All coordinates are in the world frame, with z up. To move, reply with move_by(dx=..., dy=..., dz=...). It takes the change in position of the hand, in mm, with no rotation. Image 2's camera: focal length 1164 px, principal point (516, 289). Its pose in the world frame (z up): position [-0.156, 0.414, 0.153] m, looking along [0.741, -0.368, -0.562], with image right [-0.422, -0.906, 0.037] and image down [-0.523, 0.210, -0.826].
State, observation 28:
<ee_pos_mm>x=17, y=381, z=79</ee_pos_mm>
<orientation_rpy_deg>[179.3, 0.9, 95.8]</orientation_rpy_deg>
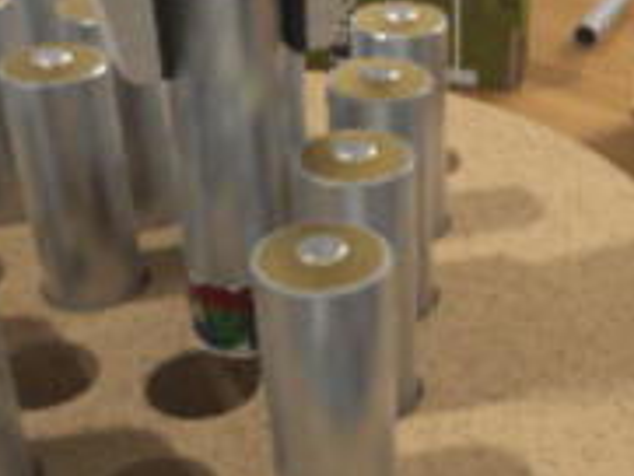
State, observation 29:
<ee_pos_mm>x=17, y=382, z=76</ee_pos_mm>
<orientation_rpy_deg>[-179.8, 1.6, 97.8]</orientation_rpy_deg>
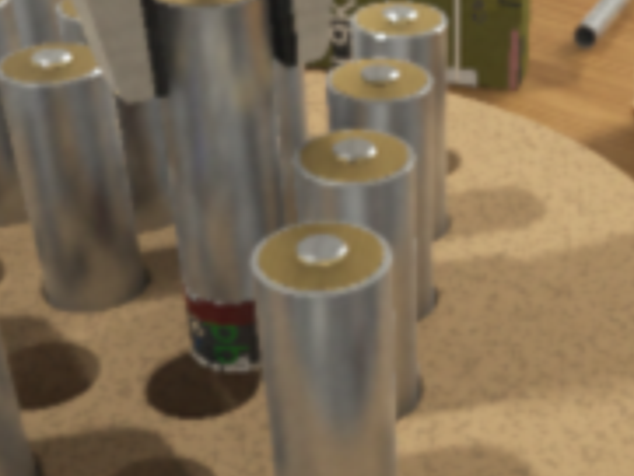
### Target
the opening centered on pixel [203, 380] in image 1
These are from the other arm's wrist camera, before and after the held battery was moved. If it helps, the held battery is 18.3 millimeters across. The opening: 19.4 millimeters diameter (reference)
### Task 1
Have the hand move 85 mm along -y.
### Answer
move_by(dx=0, dy=-85, dz=0)

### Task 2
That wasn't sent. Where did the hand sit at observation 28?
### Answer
x=17, y=381, z=79
